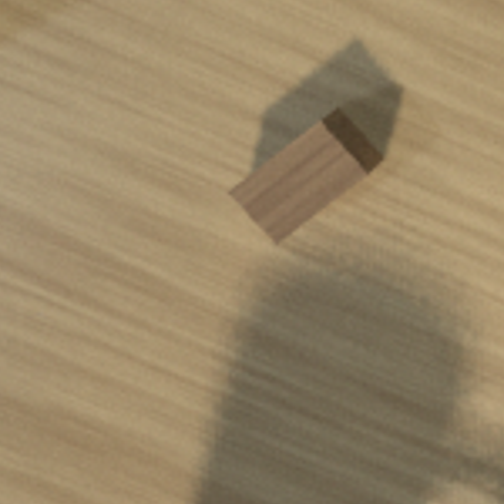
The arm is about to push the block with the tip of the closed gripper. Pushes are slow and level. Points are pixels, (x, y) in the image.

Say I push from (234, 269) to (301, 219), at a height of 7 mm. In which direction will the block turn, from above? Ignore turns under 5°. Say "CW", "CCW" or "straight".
CCW
